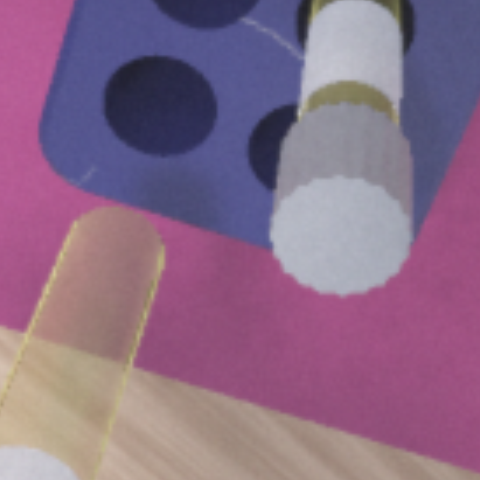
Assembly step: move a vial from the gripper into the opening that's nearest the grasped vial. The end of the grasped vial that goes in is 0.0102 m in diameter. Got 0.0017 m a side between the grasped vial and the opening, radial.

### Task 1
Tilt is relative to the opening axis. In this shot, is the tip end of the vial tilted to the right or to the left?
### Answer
It's tilted to the right.

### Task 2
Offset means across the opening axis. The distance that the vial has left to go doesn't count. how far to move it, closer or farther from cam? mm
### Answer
closer, 0.9 mm

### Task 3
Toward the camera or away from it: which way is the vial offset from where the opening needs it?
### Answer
Away
